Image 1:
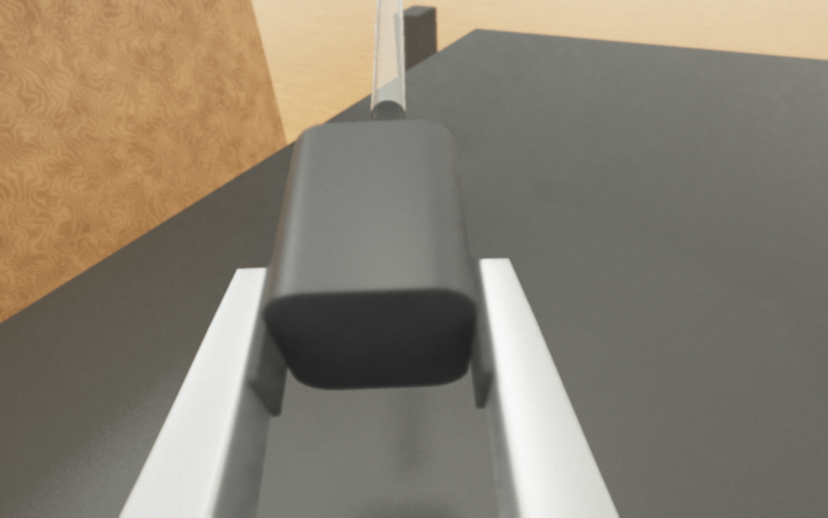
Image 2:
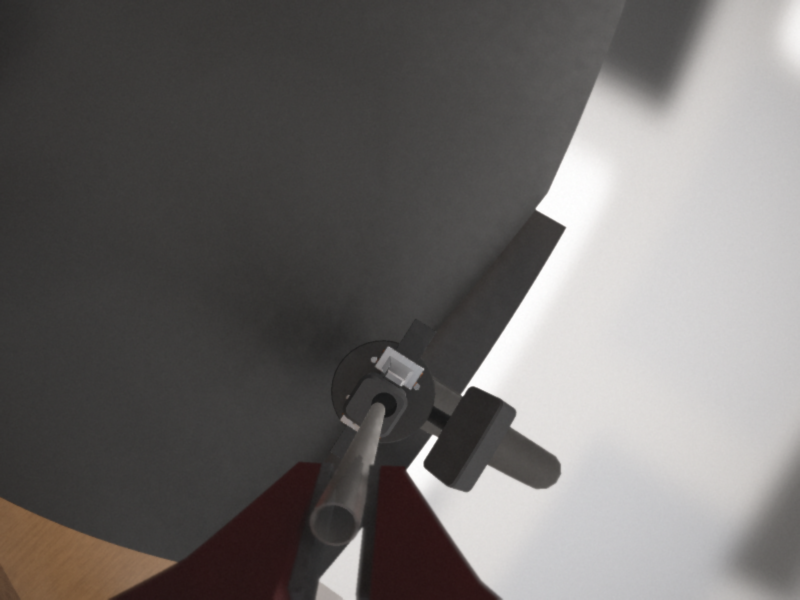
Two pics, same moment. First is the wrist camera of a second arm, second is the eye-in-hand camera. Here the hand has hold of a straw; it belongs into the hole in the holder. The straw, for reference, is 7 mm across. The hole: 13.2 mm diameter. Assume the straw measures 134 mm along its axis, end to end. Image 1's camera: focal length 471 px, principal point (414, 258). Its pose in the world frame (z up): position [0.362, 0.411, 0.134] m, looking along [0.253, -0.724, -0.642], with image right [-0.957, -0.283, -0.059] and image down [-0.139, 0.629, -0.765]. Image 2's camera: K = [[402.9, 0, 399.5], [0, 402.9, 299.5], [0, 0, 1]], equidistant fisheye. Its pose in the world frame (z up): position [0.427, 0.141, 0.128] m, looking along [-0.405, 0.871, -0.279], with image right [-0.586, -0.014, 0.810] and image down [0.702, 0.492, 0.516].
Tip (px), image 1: (388, 115)
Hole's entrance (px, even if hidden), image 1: (396, 164)
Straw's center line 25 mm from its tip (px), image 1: (389, 51)
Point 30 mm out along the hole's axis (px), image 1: (395, 72)
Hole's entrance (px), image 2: (384, 405)
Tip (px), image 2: (377, 410)
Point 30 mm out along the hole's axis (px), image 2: (381, 412)
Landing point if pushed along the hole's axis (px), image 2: (379, 405)
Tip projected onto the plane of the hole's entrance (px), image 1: (388, 172)
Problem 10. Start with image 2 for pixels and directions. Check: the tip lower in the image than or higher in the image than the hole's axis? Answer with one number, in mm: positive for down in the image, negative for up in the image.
0
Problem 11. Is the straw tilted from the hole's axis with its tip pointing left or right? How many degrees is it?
0°
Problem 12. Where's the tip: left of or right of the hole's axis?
Left
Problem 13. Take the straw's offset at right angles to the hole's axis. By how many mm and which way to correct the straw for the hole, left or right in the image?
2 mm right
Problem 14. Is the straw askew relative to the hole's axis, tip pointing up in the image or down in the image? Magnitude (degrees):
0°
